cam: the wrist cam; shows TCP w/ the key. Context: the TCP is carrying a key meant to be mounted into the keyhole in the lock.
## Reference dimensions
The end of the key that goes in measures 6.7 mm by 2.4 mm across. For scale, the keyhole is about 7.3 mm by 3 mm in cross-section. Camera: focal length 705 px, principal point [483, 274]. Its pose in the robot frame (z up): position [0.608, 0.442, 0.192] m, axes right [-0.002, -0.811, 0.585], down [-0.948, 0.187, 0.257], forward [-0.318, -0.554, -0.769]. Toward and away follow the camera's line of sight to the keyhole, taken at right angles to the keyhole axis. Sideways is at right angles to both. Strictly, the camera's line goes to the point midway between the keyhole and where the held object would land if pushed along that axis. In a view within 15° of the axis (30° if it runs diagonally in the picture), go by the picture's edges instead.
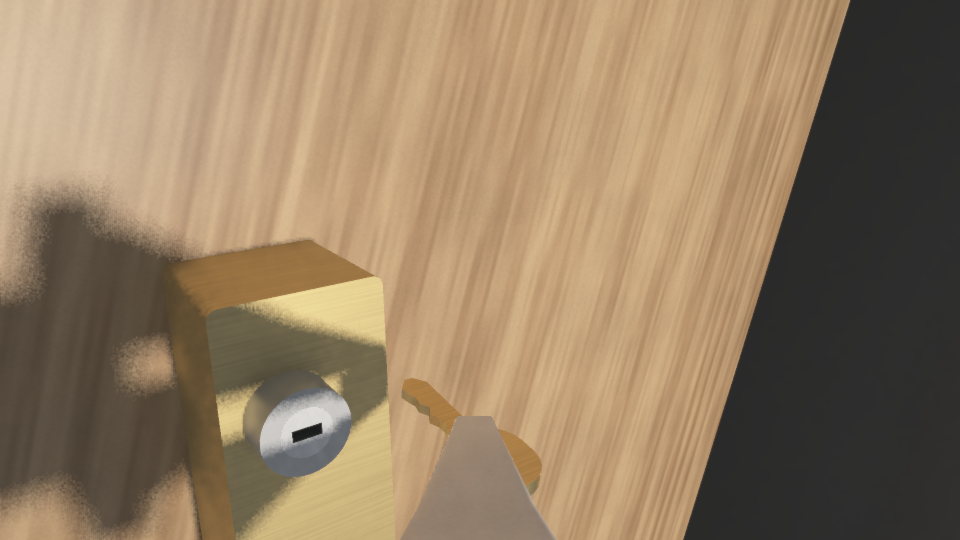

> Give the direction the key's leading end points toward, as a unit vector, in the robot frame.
[0.14, 0.00, -0.99]
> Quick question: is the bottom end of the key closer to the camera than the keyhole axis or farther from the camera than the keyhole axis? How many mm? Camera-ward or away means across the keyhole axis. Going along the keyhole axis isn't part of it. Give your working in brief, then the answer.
Leading end at [407, 383], keyhole at [307, 432]
Gap along the axis ≈ 6.3 mm
Pushed straight in, it lands at [394, 373]
Its miss has a component of 25.0 px farther from the camera
Scale that way ≈ 3.39 px/mm
Offset = 25.0 / 3.39 = 7.4 mm
Final answer: 7.4 mm farther
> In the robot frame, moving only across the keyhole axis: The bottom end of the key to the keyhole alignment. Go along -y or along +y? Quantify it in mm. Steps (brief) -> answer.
Move down in the image ≈ 23.5 mm, along [-0.60, 0.80, 0.00]
Move farther from the camera ≈ -7.4 mm, along [-0.80, -0.60, 0.00]
y: 23.5 × 0.8 + -7.4 × -0.6 = 23.2 mm
Final answer: 23.2 mm +y
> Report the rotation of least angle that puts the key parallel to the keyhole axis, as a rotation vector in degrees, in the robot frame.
[0, 8, 0]
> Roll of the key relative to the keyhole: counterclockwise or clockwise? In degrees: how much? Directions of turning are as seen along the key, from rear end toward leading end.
1° clockwise
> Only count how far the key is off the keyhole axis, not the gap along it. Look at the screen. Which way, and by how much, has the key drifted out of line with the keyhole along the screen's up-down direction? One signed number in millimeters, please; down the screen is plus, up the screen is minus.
-23.5 mm
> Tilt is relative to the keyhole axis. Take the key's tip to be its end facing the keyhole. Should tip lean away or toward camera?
away
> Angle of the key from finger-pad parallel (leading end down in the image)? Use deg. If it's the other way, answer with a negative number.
-8
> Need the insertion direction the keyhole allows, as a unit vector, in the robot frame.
[0.00, 0.00, -1.00]
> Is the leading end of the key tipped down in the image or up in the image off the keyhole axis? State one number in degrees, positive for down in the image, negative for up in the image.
-5
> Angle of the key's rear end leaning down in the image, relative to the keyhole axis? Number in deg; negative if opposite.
5
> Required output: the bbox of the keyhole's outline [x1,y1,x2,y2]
[291, 422, 322, 443]
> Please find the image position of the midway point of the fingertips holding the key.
[473, 444]
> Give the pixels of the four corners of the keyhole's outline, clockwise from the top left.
[291, 432], [321, 422], [322, 433], [292, 443]
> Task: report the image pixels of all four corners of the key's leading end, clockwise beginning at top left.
[404, 379], [411, 377], [411, 386], [403, 388]
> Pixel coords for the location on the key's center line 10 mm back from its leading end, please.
[429, 405]
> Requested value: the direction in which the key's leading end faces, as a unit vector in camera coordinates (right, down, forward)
[-0.58, -0.39, 0.72]
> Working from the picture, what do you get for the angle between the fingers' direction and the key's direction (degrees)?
35
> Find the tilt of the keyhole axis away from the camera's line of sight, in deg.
36
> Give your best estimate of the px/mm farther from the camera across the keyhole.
3.6
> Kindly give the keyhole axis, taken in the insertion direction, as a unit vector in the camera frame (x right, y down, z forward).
[-0.59, -0.26, 0.77]
